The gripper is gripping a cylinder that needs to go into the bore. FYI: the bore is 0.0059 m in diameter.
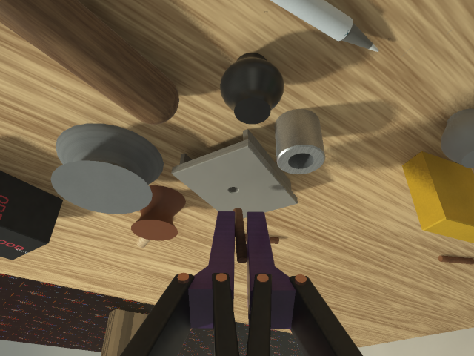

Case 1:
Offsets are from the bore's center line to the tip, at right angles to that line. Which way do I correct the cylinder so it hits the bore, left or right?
left
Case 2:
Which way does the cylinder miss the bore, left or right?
right
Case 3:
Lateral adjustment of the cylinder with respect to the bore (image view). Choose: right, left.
Left
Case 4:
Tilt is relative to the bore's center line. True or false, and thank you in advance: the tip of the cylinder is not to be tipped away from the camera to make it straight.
True
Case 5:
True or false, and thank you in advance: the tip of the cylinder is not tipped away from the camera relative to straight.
False
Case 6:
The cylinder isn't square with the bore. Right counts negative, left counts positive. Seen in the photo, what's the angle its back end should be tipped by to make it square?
5°
